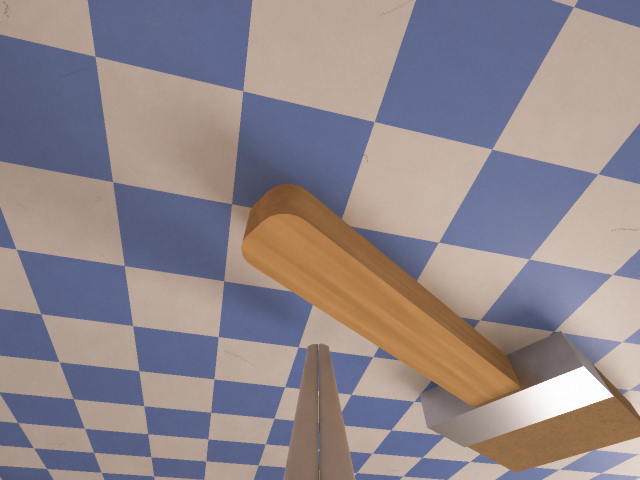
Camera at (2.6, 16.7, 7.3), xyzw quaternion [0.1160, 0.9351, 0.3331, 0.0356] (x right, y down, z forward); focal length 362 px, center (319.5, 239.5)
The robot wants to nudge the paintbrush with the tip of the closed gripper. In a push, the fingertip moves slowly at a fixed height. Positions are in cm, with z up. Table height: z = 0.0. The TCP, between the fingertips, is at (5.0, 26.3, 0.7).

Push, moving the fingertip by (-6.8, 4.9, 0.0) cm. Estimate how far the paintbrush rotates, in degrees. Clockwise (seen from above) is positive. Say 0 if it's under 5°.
0
